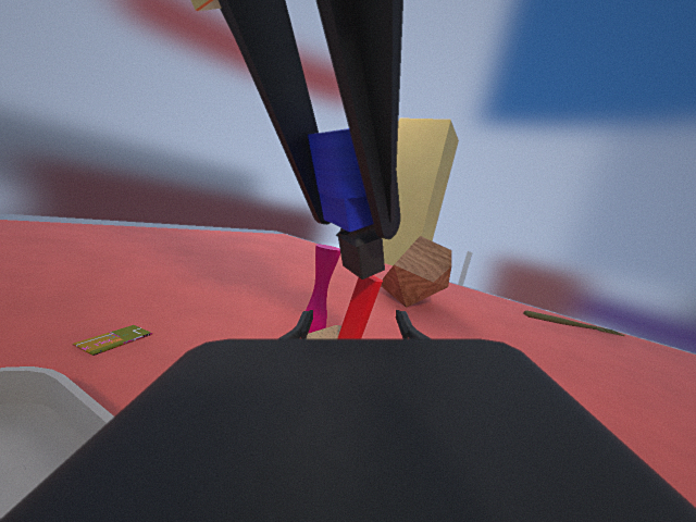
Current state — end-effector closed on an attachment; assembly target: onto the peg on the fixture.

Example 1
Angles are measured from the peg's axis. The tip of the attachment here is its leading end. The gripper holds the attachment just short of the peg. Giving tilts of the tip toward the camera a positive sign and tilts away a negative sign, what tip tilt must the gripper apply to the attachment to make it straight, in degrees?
+17°

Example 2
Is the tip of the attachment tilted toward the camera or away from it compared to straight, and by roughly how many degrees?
Away from the camera, 17°

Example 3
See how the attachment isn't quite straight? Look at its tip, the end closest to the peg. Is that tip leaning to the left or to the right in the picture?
Right

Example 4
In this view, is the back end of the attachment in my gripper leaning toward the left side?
Yes

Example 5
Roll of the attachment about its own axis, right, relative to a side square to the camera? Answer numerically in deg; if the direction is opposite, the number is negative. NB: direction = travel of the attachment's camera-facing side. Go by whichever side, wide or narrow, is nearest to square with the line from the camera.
29

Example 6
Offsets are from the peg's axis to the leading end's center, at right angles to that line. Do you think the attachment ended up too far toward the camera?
Yes

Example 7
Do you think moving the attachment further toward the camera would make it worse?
Yes

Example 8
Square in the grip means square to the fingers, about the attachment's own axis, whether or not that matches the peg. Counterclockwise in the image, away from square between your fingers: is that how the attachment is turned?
No

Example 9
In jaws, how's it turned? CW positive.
+19°

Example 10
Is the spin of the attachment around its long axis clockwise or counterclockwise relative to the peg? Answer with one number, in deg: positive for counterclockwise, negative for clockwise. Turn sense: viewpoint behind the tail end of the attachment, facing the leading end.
-19

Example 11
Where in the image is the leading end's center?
[363, 267]

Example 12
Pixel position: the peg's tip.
[371, 276]

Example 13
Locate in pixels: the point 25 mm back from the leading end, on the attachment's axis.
[357, 223]

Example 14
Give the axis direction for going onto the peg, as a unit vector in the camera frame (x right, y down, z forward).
[-0.31, 0.92, 0.25]

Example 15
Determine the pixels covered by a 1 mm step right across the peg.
1.8

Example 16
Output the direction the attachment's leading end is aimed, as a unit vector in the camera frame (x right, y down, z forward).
[0.13, 0.88, 0.45]

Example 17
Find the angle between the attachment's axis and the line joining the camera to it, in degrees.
61

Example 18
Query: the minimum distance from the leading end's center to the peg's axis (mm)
9.8
